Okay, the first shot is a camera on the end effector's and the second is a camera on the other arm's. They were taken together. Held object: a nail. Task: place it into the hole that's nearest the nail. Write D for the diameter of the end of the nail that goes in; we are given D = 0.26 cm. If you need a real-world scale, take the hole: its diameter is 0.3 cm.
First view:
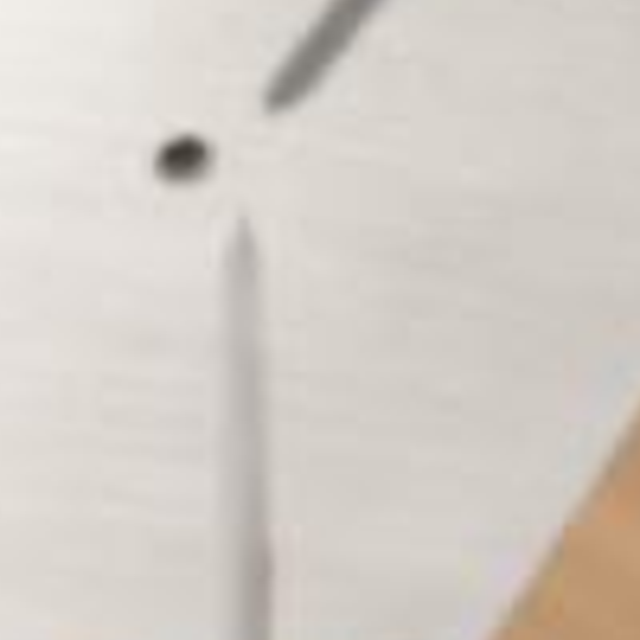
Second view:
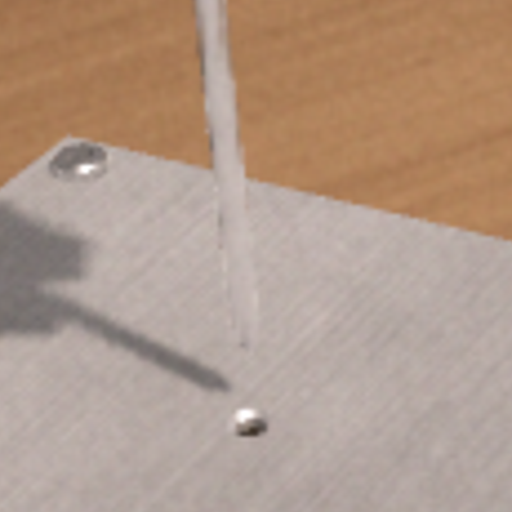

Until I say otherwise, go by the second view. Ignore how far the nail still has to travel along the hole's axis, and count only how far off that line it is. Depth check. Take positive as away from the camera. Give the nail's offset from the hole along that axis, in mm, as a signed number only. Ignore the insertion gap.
+2

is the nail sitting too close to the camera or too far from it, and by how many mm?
too far from the camera, 2 mm

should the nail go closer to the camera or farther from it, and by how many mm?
closer to the camera, 2 mm

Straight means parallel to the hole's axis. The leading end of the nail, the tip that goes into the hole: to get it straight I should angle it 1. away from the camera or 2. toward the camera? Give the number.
2

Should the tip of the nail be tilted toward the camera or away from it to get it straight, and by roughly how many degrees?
Toward the camera, 8°
